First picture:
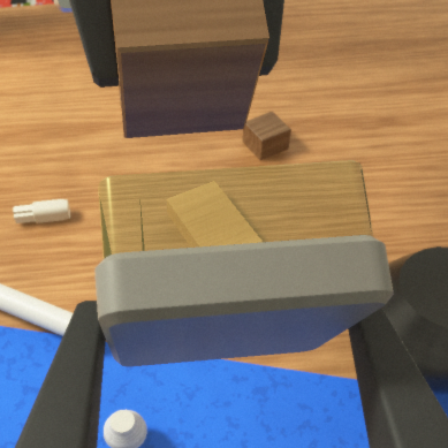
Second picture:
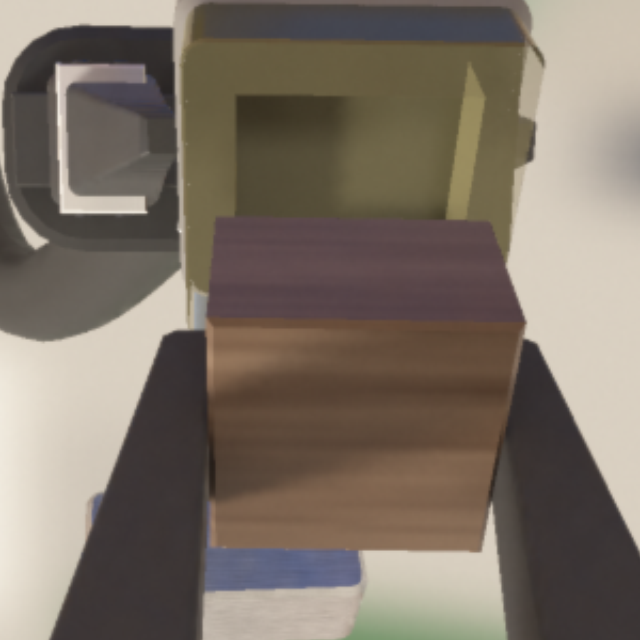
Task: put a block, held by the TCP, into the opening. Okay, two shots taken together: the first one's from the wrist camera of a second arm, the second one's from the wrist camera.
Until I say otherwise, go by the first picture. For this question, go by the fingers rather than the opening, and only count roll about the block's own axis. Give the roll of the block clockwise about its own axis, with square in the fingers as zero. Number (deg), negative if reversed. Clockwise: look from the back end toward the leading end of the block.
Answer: 0
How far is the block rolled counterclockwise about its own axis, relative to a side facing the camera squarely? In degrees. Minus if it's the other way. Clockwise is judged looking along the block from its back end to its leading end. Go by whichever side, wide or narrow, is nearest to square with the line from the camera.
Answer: 9
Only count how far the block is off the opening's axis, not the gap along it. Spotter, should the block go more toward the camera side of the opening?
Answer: No
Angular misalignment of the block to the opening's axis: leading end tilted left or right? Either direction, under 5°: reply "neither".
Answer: neither
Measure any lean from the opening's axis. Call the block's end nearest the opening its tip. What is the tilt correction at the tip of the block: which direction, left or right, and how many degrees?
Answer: Left, 2°
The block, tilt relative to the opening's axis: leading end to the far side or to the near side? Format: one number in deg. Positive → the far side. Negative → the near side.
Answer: -2
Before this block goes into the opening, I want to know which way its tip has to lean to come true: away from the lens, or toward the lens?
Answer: Away from the lens
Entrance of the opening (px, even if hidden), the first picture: [218, 221]
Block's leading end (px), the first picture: [189, 95]
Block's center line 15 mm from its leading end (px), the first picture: [180, 33]
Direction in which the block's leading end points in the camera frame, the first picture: [0.12, 0.97, -0.21]
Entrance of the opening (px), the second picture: [351, 208]
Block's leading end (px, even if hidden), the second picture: [343, 330]
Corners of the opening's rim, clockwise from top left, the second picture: [235, 94], [485, 97], [451, 306], [234, 304]
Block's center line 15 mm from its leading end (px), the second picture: [352, 412]
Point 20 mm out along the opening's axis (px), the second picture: [365, 291]
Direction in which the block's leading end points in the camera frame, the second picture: [0.01, -0.60, 0.80]
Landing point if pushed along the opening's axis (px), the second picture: [327, 210]
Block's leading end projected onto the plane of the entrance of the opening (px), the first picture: [203, 222]
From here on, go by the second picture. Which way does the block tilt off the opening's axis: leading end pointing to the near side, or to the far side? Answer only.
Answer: Far side
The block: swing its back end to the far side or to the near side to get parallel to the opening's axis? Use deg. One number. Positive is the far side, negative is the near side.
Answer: 2
